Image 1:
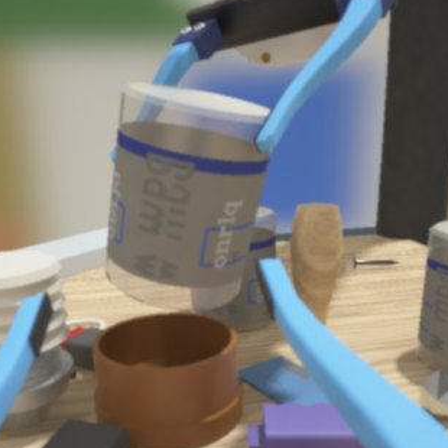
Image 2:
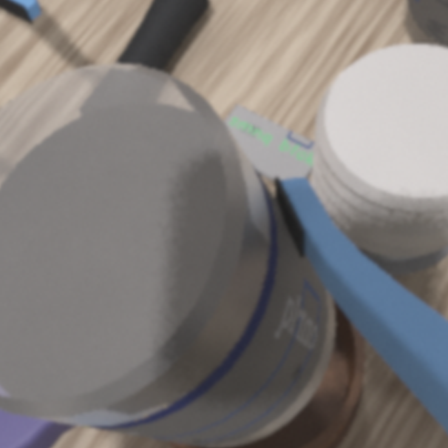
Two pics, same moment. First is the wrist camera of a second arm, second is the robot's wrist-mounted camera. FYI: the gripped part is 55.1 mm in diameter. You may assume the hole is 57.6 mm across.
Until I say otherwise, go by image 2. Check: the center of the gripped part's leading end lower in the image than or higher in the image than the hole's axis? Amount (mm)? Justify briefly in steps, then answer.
Leading end at (219, 326), hole at (247, 350)
Gap along the axis ≈ 27.1 mm
Pushed straight in, it lands at (227, 354)
Its miss has a component of 3.8 px down in the image
Scale that way ≈ 3.61 px/mm
Offset = 3.8 / 3.61 = 1.1 mm
Answer: Lower, 1.1 mm

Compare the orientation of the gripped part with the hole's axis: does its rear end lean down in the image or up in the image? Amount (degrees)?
Down, 3°

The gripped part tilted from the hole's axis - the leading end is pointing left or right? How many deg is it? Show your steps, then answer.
Leading end at (219, 326)
50 mm back along its center line: (123, 263)
If it were straight, that would be at (193, 243)
The difference has a component of 71.9 px left
At about 5.82 px/mm, that's 71.9 / 5.82 = 12.4 mm
Its rear end leans asin(12.4 / 50) = 14° that way, so its leading end points right
Answer: Right, 14°
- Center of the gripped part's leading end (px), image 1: (172, 279)
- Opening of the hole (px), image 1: (165, 337)
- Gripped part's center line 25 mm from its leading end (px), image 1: (181, 222)
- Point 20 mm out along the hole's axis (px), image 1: (162, 294)
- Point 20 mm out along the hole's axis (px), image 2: (243, 329)
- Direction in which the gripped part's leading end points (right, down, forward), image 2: [0.38, 0.33, 0.87]
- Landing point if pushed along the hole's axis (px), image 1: (175, 340)

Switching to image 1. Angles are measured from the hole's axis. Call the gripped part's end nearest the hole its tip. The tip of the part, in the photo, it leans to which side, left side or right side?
left
